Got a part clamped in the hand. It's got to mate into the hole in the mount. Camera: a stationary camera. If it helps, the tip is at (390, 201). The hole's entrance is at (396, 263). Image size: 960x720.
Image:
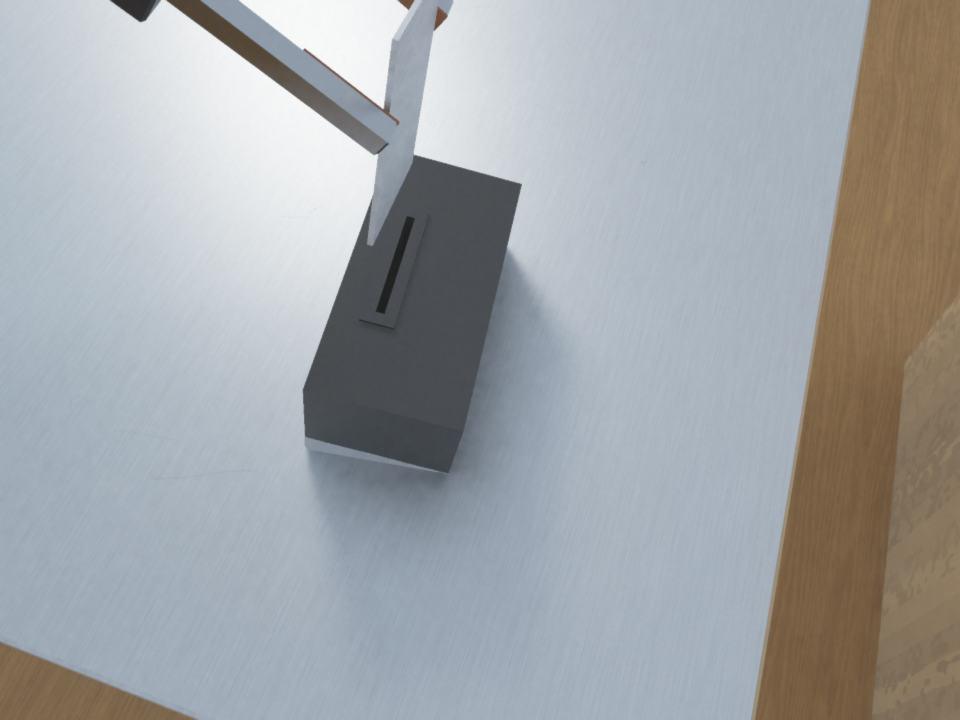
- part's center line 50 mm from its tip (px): (405, 99)
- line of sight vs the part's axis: 48°
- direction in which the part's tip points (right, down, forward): [-0.19, 0.59, 0.78]
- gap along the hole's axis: 44.3 mm
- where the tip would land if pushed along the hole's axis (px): (383, 264)
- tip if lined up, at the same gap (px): (404, 200)
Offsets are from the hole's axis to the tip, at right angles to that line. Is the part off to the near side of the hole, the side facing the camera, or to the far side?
near
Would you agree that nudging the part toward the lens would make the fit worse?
Yes
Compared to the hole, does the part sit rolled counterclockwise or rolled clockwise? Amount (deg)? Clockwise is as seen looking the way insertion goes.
clockwise, 3°
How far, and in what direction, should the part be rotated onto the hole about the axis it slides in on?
3 degrees counterclockwise
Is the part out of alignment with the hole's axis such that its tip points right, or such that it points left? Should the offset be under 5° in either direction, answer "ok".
ok
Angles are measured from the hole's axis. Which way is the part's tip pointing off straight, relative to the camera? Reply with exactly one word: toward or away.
toward
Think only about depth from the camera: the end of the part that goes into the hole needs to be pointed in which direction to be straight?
Away from the camera
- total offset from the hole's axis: 5.7 mm
